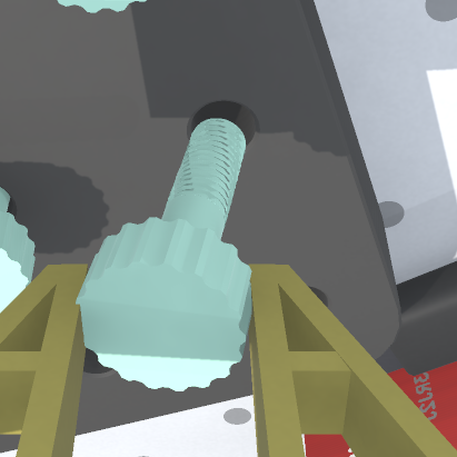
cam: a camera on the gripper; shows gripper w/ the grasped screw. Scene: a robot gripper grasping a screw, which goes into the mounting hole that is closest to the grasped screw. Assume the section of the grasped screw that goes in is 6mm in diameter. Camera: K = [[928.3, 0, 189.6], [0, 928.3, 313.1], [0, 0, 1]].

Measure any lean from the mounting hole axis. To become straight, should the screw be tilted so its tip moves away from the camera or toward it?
It should be tilted so its tip moves toward the camera.
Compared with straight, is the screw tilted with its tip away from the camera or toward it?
It's tilted with its tip away from the camera.
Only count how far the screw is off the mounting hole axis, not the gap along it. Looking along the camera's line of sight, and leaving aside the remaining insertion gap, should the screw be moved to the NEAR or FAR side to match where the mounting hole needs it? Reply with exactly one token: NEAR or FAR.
FAR
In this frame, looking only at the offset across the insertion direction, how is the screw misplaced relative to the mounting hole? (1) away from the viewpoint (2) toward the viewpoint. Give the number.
2
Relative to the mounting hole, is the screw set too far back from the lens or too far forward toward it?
Too far forward toward the lens, 3.0 mm.
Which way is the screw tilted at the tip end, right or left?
Right
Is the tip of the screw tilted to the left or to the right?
The tip is tilted to the right.
